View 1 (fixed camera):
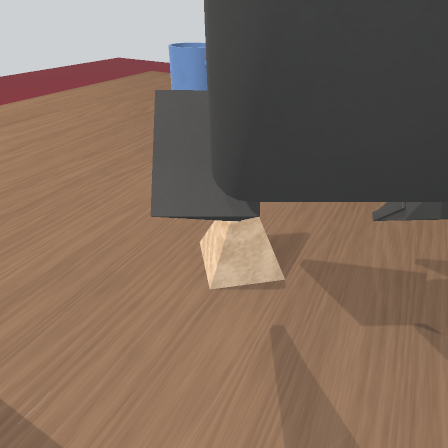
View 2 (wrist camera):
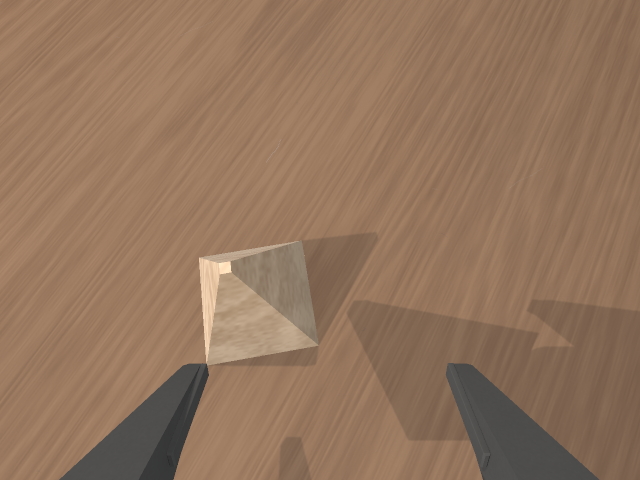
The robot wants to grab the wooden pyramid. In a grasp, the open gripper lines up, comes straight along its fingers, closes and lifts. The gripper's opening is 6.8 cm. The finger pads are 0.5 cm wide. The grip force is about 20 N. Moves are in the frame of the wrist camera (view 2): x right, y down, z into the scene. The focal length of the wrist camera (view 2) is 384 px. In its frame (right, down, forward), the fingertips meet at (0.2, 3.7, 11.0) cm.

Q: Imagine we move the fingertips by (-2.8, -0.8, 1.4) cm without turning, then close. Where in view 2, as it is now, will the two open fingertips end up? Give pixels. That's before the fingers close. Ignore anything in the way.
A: (134, 330) and (344, 330)

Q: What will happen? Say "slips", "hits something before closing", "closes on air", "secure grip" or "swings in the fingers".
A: closes on air
